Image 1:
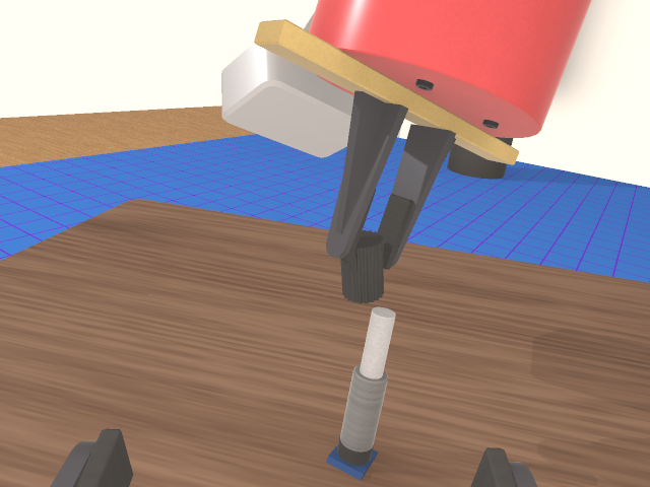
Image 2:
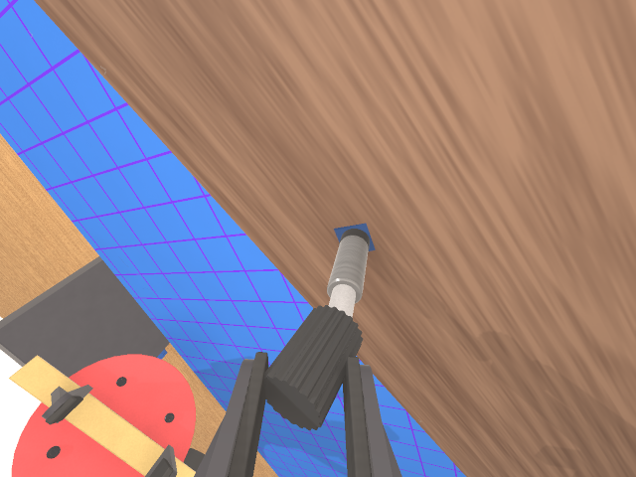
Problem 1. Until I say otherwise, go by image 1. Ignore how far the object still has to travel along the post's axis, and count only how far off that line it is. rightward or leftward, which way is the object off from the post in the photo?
leftward
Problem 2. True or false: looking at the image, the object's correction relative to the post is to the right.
True
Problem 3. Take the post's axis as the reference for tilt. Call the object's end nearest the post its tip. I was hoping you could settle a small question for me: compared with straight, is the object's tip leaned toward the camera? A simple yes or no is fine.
No
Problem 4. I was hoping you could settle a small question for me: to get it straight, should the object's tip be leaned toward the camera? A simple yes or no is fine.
Yes
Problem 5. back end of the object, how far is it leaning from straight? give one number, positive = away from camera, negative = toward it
-11.6°
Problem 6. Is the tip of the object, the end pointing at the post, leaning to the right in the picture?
Yes
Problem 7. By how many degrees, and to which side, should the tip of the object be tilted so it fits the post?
10.8° to the left
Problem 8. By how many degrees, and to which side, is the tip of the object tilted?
10.8° to the right
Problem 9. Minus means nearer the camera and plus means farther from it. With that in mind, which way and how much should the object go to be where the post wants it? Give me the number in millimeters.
-8.4 mm
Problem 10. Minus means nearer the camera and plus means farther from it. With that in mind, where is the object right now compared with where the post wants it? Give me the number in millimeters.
+8.4 mm
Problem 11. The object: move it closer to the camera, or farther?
Closer
